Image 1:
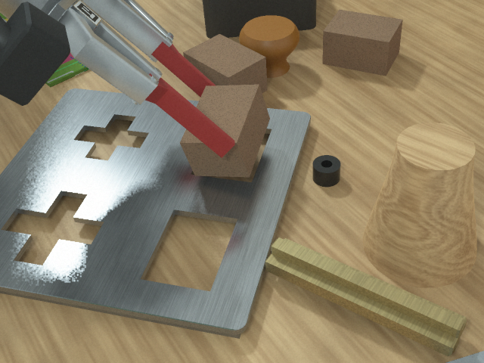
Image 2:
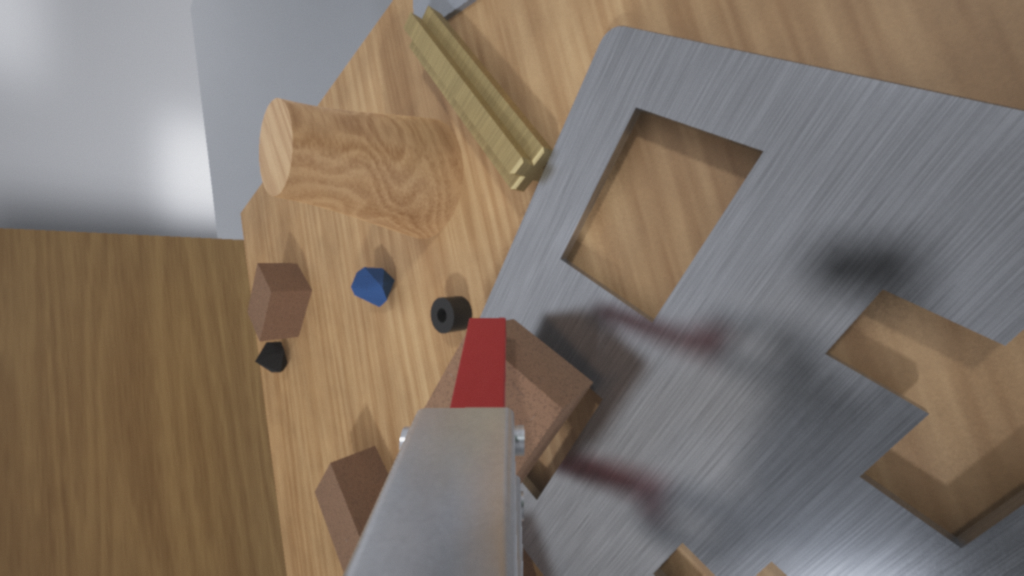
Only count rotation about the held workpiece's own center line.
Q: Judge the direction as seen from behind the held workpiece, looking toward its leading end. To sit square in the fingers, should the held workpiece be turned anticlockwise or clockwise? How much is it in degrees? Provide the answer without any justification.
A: Anticlockwise, 23 degrees
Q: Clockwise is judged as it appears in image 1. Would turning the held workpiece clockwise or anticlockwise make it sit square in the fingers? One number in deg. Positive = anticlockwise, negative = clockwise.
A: 23
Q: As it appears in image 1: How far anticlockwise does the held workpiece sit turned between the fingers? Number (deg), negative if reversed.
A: -23
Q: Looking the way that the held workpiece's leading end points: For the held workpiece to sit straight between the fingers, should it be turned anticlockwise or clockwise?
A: Anticlockwise
